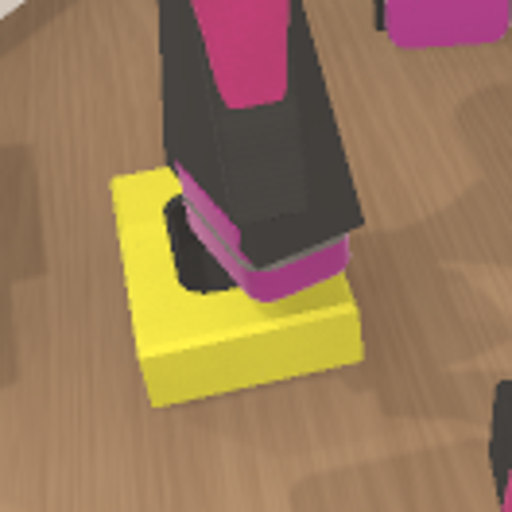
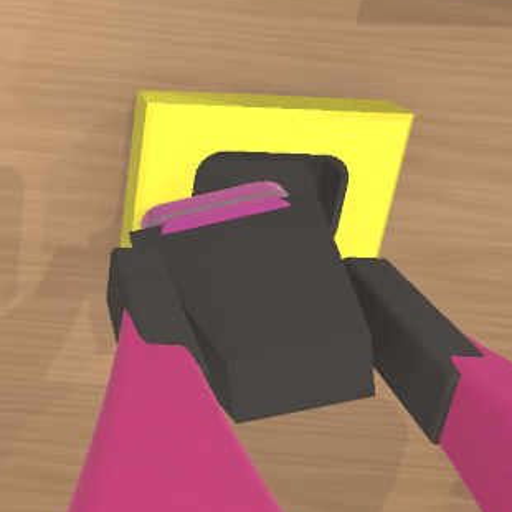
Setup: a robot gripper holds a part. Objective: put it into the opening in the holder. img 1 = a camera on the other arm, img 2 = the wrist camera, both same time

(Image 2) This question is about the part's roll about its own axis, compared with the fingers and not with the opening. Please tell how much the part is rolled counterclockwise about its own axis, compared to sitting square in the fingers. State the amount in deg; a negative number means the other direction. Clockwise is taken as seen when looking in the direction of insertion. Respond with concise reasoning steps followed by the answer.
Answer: Across its tip, its midline runs from (147, 249) to (283, 218)
Square in the fingers, that would run from (146, 231) to (282, 236)
So it's rolled about 17° counterclockwise
Answer: 17
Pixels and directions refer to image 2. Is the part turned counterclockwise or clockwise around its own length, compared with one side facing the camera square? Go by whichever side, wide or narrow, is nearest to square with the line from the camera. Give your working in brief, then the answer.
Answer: Across its tip, its midline runs from (147, 249) to (283, 218)
Square to the camera, that would run from (154, 267) to (276, 199)
So it's rolled about 19° clockwise
Answer: Clockwise
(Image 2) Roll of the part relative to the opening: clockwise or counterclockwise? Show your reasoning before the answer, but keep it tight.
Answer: Across its tip, its midline runs from (147, 249) to (283, 218)
Matched to the opening, that would run from (146, 231) to (282, 236)
So it's rolled about 17° counterclockwise
Answer: Counterclockwise
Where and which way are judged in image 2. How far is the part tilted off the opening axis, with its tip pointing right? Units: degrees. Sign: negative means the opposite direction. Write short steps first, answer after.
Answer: Tip at (214, 234)
30 mm back along its center line: (267, 323)
If it were straight, that would be at (271, 323)
The difference has a component of 3.9 px left
At about 7.44 px/mm, that's 3.9 / 7.44 = 0.5 mm
Its back end leans asin(0.5 / 30) = 1° that way, so its tip points right
Answer: 1
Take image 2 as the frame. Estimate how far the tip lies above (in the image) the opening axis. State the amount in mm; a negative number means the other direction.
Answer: -4.1
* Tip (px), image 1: (269, 244)
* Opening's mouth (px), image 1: (230, 232)
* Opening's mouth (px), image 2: (267, 203)
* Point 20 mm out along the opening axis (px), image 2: (310, 252)
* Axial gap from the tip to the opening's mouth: 3.4 mm
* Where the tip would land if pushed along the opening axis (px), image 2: (209, 226)
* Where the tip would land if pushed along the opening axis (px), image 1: (272, 263)
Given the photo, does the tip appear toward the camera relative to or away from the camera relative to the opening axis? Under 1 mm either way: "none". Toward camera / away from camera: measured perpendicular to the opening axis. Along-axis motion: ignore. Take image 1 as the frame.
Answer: Toward
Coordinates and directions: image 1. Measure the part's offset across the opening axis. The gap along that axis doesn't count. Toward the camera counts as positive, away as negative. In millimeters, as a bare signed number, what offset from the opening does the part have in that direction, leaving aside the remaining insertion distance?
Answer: 8.9
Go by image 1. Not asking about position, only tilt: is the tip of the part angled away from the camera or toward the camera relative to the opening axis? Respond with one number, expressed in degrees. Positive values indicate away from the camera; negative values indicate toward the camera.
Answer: 1
